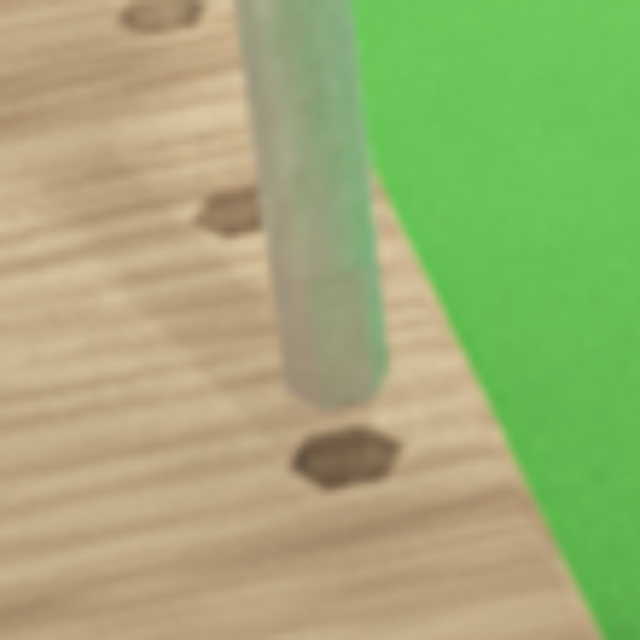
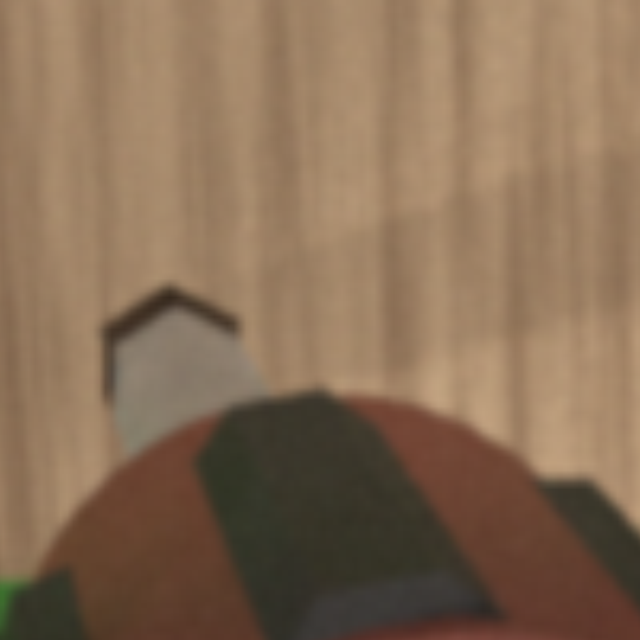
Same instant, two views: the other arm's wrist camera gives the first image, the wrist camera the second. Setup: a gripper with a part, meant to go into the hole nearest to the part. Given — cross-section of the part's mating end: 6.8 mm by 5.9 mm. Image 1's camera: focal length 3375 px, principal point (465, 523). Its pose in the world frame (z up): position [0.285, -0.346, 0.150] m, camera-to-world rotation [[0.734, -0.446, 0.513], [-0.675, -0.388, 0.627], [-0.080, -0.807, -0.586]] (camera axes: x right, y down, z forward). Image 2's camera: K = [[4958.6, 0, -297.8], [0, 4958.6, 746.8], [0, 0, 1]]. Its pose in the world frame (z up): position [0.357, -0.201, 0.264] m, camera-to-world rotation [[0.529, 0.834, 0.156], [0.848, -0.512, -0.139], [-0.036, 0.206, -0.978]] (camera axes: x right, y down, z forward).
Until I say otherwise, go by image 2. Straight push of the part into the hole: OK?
Yes. It's lined up and straight, so push it straight in.
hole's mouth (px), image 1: (346, 457)
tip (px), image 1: (339, 385)
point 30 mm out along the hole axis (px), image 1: (293, 31)
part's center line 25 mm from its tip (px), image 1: (295, 25)
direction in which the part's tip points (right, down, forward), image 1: [0.08, 0.81, 0.59]
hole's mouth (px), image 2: (171, 361)
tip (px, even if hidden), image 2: (178, 379)
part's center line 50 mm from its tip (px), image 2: (257, 561)
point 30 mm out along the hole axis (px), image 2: (212, 455)
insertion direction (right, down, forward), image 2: [0.04, -0.21, 0.98]
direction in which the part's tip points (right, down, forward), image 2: [0.04, -0.21, 0.98]
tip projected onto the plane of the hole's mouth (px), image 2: (171, 364)
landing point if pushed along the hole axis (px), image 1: (348, 456)
